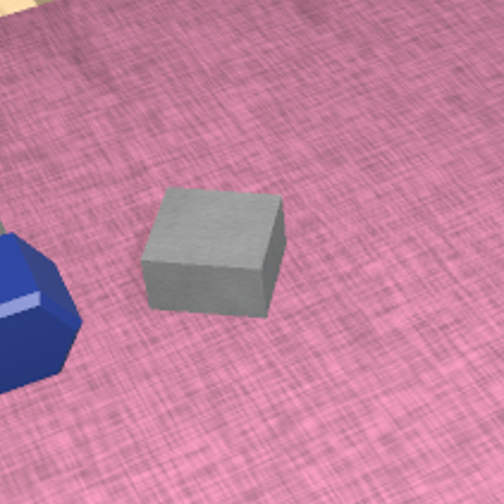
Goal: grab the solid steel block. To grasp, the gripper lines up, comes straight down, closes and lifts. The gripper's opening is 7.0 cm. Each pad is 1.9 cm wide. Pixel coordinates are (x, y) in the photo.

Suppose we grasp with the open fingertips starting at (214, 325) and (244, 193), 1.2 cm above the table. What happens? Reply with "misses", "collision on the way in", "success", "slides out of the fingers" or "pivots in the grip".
success
